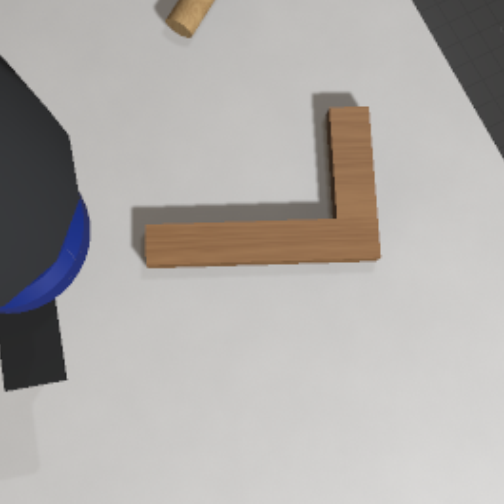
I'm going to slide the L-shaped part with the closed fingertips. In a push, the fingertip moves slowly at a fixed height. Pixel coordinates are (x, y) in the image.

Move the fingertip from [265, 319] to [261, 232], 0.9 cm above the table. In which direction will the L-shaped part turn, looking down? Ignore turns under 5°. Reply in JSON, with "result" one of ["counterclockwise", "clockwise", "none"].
{"result": "clockwise"}
